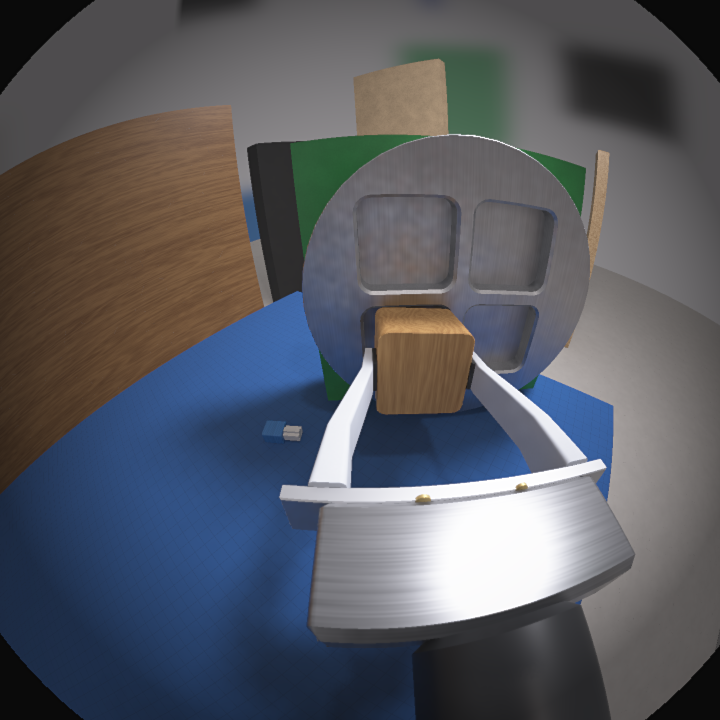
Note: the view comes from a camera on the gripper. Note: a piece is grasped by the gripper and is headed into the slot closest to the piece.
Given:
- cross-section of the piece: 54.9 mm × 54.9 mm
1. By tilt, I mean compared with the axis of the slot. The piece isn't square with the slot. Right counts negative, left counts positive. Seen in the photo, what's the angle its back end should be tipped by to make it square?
2°

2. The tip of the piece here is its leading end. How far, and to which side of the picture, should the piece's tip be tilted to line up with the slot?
2° to the right

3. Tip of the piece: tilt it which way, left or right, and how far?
2° to the right

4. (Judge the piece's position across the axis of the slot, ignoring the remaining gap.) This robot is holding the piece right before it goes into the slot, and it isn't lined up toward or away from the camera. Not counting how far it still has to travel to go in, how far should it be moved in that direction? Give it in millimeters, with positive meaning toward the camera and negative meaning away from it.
-2.4 mm

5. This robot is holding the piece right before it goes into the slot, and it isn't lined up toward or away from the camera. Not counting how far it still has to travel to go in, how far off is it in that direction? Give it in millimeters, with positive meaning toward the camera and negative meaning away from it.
+2.4 mm

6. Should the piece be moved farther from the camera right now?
Yes

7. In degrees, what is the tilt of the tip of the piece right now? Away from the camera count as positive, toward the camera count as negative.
+9°

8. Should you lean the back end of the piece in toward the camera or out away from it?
away

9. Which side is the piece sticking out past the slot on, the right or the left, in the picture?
right

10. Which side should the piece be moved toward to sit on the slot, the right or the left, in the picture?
left

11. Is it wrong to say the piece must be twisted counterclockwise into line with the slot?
No
